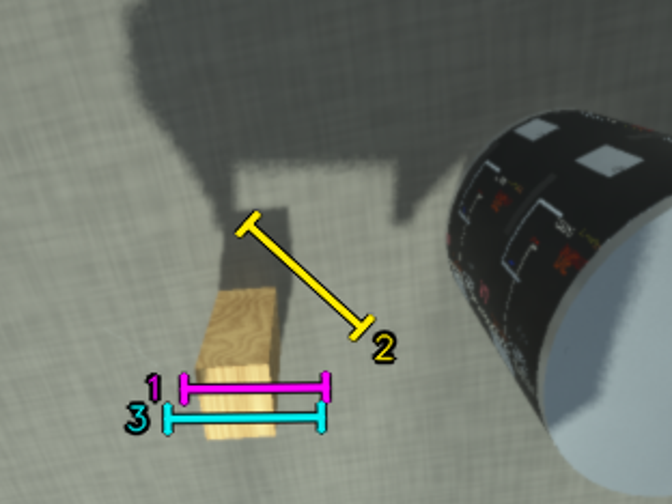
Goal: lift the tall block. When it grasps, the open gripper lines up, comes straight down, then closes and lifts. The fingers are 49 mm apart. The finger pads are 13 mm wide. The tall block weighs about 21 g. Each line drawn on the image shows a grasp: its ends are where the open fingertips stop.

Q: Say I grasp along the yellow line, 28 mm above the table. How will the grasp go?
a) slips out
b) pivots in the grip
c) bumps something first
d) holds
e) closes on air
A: e
